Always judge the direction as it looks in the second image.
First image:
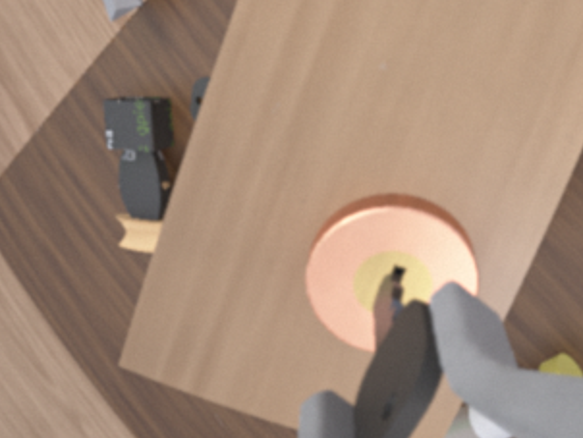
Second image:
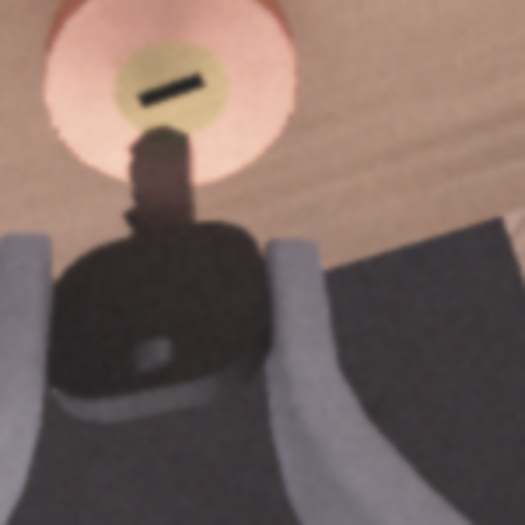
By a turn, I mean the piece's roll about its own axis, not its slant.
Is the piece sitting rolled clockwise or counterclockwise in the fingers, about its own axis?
Counterclockwise
